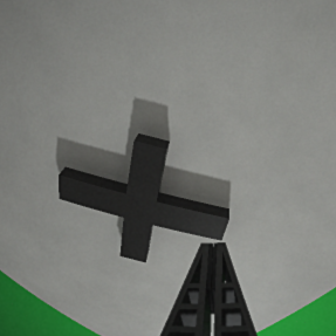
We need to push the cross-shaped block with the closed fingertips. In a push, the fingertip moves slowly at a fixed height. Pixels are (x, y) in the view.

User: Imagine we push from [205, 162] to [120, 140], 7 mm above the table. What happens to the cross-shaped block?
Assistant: It slides, and turns counterclockwise by about 30° (seen from above).
